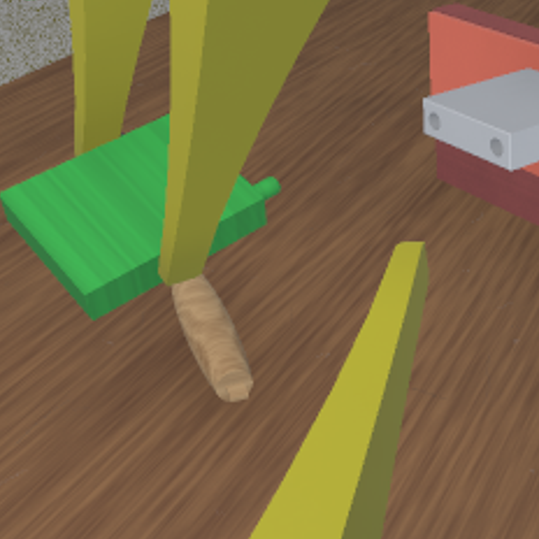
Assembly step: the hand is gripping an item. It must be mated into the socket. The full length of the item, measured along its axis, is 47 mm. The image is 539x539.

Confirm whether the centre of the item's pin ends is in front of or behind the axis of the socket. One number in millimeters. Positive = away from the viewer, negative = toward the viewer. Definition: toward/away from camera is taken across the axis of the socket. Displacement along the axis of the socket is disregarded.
9.7
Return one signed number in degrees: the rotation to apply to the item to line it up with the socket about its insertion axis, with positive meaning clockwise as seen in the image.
-19
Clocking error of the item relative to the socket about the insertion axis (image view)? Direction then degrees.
CW 19 deg
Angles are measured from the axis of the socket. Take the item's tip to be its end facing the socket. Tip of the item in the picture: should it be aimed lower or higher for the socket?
lower
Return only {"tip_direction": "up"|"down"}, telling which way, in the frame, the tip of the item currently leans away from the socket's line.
{"tip_direction": "up"}
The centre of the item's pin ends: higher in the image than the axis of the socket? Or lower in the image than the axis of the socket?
Higher
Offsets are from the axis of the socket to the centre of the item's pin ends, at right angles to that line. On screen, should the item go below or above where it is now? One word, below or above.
below
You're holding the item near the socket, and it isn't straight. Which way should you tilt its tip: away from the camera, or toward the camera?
away
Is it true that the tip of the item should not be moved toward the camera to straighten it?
Yes
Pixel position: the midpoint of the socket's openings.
(464, 133)
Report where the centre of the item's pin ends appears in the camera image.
(245, 153)
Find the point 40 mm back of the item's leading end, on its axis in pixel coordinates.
(76, 239)
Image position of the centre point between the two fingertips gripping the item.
(135, 217)
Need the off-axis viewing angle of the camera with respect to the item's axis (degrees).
69 degrees
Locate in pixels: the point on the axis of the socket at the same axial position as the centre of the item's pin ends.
(280, 193)
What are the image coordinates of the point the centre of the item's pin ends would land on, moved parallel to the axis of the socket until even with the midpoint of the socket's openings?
(430, 100)
